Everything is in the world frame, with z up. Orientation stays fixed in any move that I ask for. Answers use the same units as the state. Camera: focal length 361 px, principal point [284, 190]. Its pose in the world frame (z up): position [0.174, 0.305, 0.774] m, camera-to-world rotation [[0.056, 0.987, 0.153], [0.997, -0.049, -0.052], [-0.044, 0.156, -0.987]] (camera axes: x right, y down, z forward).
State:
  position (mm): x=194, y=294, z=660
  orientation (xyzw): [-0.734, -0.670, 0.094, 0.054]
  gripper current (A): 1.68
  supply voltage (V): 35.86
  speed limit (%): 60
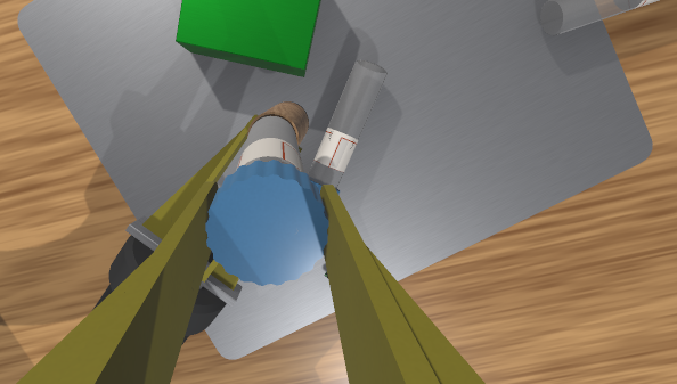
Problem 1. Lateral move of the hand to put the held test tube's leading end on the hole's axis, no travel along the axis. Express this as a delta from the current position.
x=0, y=0, z=0
